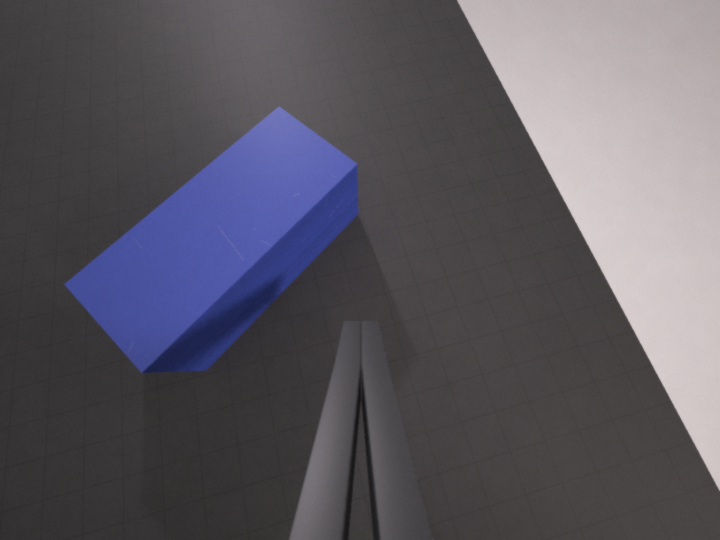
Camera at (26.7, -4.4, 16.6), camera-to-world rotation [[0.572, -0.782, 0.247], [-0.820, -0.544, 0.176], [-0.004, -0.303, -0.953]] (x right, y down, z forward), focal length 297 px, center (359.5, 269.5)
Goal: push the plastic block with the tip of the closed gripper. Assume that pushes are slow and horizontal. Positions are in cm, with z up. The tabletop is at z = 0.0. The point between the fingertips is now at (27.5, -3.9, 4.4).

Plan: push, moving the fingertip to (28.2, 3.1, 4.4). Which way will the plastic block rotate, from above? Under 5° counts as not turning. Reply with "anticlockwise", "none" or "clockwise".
none

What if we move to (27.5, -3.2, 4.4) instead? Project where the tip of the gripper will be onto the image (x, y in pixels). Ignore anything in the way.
(346, 329)

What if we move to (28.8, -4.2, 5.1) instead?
(388, 314)
